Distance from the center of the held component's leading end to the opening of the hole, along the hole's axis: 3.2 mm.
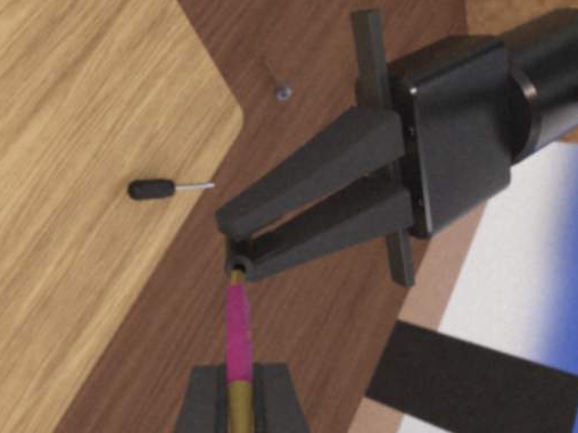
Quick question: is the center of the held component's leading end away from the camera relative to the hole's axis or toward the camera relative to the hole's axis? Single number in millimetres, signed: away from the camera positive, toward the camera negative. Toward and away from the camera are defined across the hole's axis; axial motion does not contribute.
0
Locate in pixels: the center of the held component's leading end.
(237, 274)
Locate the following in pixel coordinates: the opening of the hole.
(239, 269)
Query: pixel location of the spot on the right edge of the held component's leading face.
(243, 274)
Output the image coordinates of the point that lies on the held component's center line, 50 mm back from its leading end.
(239, 377)
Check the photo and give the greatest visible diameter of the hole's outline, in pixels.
14 px
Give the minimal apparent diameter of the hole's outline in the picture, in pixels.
11 px
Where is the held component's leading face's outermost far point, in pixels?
(237, 279)
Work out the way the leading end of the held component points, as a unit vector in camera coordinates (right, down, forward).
[-0.03, -0.45, 0.89]
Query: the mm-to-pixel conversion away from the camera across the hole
2.3
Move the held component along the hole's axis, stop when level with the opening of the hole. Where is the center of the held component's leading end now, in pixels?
(237, 269)
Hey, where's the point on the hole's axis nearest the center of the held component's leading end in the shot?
(239, 274)
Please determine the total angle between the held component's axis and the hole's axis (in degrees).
0°
